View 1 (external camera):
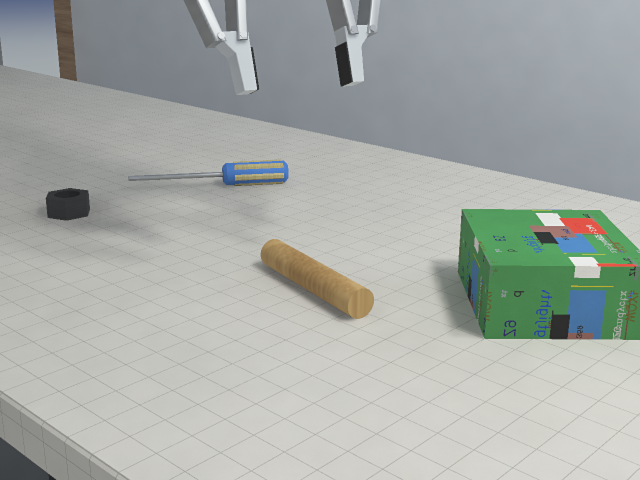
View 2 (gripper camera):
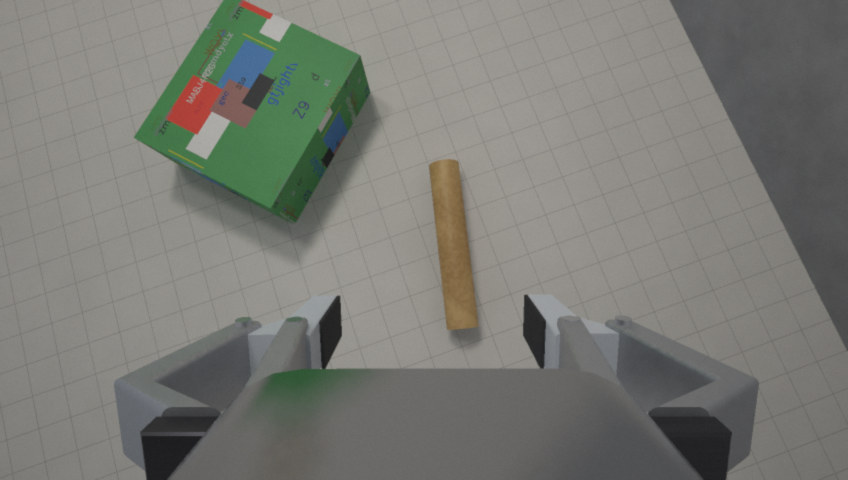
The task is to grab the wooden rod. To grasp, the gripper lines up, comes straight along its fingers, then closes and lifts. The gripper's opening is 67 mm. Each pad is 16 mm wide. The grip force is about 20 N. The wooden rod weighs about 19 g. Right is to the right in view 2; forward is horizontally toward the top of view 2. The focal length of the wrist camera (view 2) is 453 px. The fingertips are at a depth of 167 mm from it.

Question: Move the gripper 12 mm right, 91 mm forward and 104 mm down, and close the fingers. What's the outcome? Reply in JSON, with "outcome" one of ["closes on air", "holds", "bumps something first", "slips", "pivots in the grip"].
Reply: {"outcome": "slips"}
